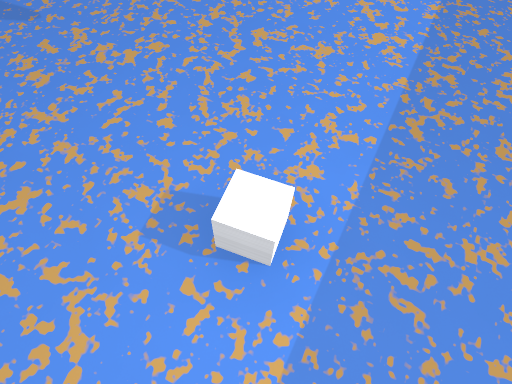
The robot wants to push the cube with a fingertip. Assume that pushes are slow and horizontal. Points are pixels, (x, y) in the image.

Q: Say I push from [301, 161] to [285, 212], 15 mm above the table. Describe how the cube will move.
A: It slides, and turns clockwise by about 25° (seen from above).
